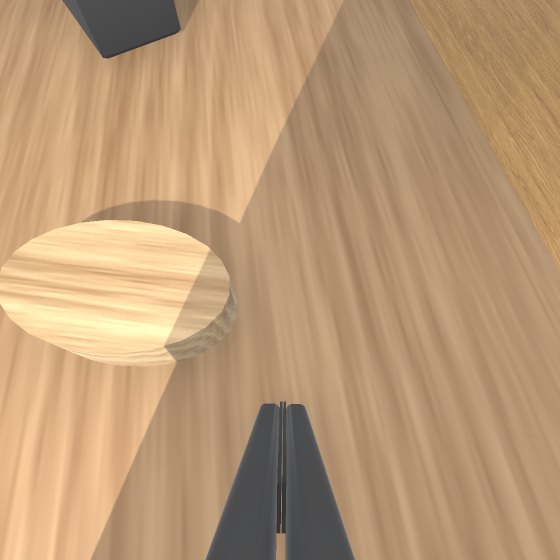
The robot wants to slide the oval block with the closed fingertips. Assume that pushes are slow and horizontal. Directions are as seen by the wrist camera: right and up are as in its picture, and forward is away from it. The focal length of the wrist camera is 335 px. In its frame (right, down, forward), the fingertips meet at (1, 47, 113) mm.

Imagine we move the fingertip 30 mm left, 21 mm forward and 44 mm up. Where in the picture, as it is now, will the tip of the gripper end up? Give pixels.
(206, 288)

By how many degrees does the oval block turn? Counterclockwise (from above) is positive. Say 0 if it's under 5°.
22

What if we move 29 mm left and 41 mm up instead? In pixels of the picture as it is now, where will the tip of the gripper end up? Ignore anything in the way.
(197, 300)

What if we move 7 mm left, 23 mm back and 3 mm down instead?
(255, 468)

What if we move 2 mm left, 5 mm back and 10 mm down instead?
(276, 459)

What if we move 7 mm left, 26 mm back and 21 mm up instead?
(257, 380)

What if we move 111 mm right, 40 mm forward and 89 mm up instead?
(525, 189)
